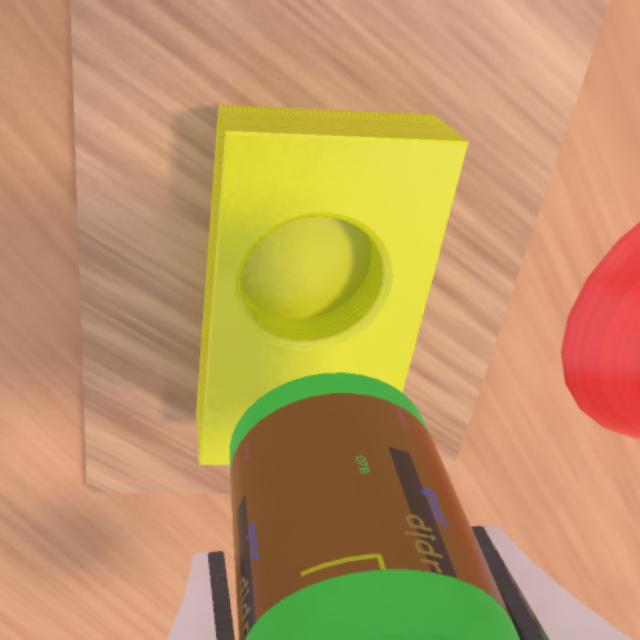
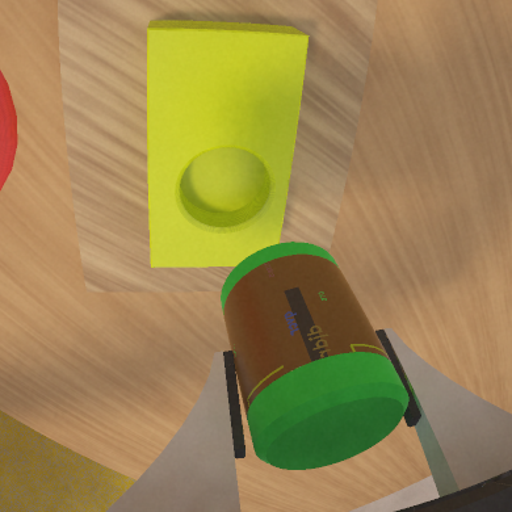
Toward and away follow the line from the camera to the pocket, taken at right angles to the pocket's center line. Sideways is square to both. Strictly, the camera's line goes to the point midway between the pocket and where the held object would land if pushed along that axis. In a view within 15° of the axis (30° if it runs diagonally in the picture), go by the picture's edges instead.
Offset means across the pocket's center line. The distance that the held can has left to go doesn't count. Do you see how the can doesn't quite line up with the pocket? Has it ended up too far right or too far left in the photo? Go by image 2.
It's ended up too far right.
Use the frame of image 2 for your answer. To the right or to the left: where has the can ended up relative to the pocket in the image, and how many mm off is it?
To the right, 8.2 mm
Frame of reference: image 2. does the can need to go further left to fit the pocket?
yes
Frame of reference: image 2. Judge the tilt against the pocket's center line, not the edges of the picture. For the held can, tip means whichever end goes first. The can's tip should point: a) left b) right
b
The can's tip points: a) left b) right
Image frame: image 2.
a
